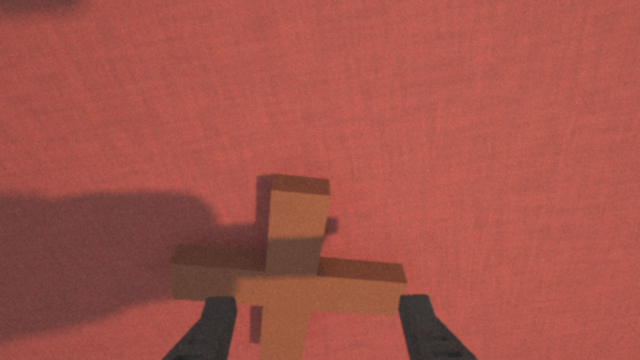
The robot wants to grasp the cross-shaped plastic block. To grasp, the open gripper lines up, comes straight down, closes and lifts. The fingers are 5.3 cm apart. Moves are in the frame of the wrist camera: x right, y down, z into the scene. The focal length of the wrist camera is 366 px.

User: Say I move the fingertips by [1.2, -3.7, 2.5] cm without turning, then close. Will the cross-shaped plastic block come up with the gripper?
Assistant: No

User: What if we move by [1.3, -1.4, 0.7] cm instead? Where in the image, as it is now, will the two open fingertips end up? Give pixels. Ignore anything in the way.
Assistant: [279, 257] and [431, 255]

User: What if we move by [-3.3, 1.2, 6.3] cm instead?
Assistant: [199, 286] and [305, 284]
